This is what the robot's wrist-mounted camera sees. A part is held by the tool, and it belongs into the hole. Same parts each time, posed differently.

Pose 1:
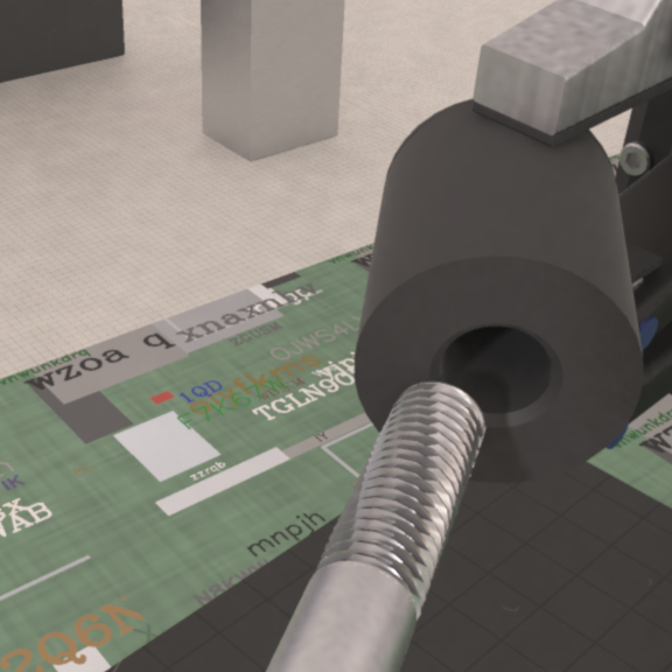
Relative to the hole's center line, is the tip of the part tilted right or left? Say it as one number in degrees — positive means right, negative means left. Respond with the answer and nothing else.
11
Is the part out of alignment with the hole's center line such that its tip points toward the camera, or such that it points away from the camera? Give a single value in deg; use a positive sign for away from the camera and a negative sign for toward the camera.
5
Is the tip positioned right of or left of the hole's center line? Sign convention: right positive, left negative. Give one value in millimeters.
-4.5
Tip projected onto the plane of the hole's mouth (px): [441, 396]
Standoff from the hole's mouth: 3.0 mm

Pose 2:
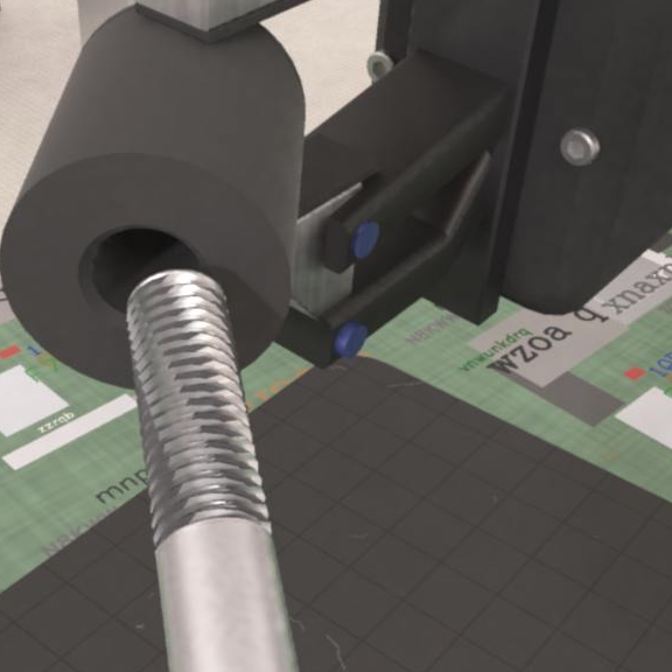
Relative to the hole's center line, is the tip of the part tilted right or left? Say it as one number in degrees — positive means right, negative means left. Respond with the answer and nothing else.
-15
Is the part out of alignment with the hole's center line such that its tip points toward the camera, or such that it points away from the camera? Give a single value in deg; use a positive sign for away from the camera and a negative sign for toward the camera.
-6
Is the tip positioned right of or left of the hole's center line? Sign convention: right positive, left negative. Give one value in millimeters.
2.7
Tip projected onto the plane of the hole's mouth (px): [181, 277]
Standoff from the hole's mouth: 3.5 mm

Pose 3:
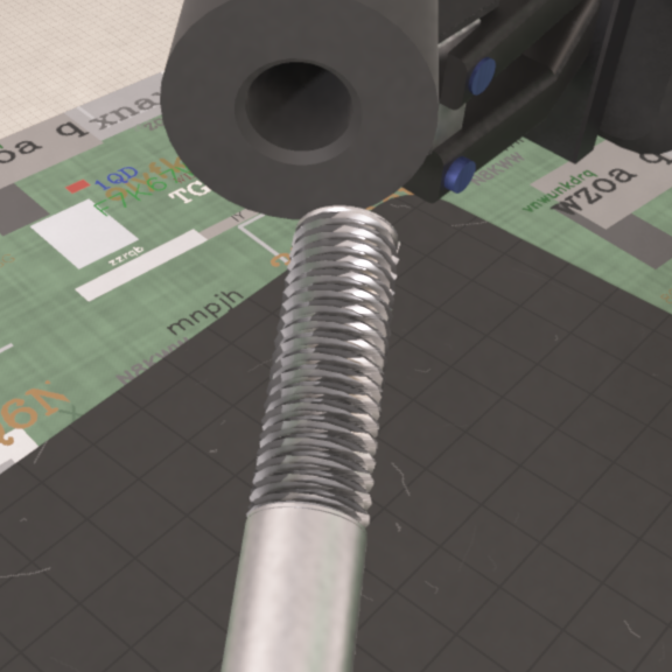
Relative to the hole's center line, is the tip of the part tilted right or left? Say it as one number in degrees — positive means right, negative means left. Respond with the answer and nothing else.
2
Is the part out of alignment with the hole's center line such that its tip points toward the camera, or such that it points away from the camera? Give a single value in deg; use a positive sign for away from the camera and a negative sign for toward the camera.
-12
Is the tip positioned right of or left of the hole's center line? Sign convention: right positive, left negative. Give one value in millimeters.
4.9
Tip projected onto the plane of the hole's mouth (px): [357, 94]
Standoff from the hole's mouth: 18.1 mm

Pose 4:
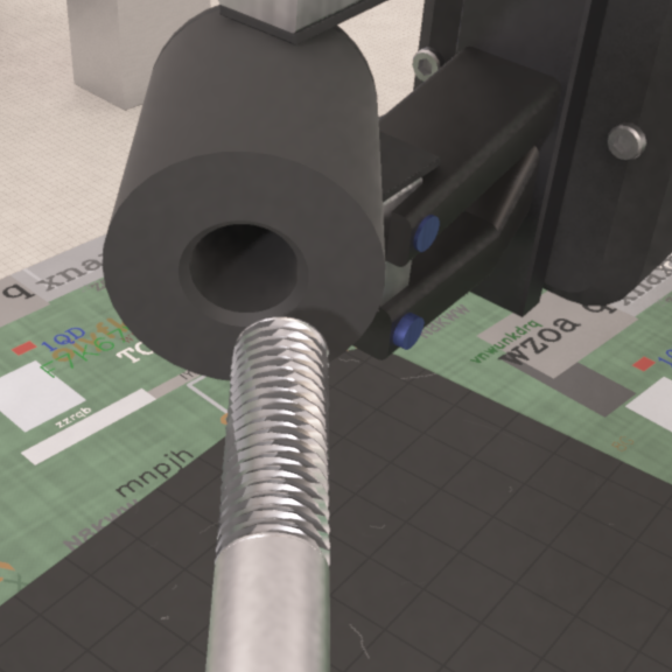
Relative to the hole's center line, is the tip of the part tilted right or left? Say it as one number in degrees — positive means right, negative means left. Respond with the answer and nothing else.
-1
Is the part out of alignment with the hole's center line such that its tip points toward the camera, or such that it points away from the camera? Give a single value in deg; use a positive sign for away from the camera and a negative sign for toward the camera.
0
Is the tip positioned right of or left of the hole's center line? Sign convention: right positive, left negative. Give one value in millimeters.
3.7
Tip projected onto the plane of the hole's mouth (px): [283, 310]
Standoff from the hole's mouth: 5.4 mm
